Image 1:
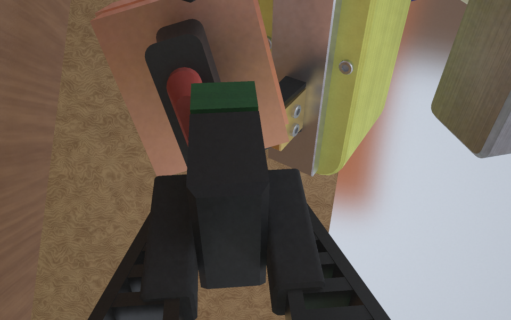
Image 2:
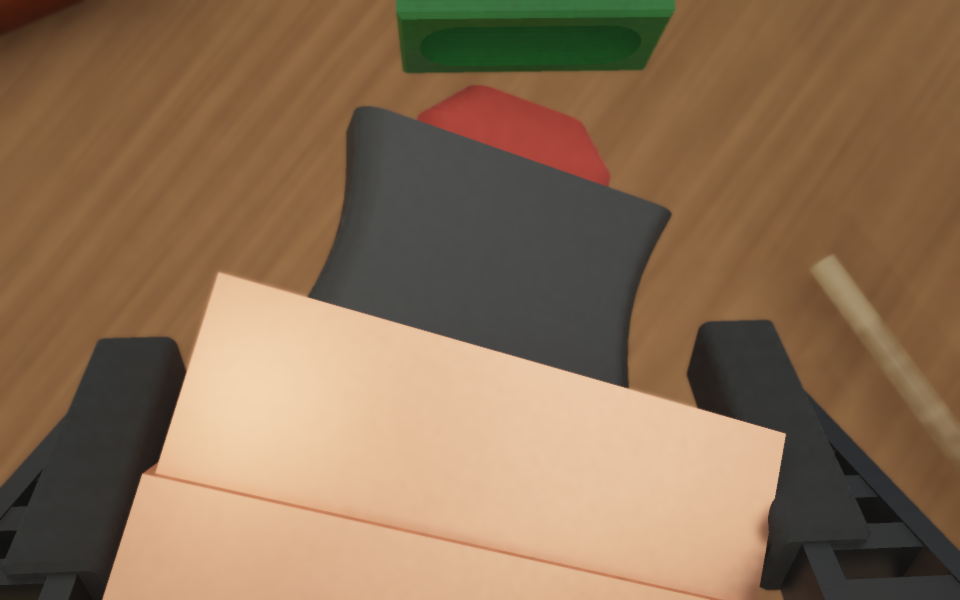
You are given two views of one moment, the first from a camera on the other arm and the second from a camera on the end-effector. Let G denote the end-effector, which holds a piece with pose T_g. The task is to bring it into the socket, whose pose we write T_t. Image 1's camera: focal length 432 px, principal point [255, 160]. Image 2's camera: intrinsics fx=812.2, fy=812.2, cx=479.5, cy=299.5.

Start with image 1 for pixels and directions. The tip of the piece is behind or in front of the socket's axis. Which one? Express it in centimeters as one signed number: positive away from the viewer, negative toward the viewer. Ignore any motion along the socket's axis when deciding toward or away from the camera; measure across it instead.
0.04

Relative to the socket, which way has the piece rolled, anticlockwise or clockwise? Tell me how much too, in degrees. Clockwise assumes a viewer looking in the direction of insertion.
14 degrees clockwise

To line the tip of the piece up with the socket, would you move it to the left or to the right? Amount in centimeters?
0.56 cm right

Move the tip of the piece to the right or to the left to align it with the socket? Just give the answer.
right

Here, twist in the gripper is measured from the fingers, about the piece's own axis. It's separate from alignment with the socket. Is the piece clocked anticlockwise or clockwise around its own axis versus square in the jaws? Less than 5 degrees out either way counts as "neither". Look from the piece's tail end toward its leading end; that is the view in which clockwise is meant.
clockwise

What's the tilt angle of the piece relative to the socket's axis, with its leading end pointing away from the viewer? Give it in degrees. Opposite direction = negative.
-16

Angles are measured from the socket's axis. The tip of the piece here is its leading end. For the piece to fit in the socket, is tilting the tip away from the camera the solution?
Yes
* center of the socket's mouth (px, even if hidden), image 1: [225, 135]
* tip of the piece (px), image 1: [194, 125]
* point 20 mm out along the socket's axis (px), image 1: [222, 75]
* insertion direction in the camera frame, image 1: [0.08, 0.67, -0.74]
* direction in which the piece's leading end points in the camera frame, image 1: [0.09, 0.44, -0.89]
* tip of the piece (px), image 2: [525, 110]
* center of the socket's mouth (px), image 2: [530, 46]
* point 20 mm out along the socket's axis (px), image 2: [542, 277]
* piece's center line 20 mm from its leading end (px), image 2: [472, 321]
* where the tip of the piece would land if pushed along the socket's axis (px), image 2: [523, 77]
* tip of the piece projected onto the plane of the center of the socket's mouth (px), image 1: [193, 136]
